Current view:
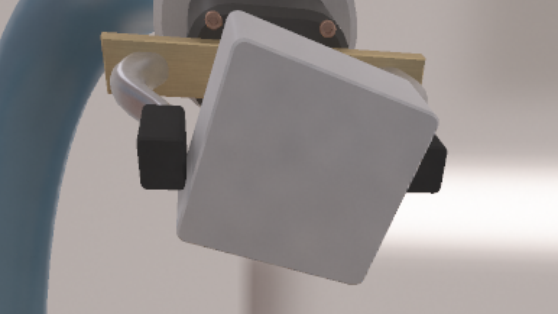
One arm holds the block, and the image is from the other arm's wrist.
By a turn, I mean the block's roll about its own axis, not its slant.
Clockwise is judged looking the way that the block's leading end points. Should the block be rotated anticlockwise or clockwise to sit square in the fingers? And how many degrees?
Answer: Clockwise, 18 degrees
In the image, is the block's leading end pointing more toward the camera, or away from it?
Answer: Toward
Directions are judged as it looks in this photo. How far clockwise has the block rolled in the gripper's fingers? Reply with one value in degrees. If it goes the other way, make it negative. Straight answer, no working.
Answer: 18
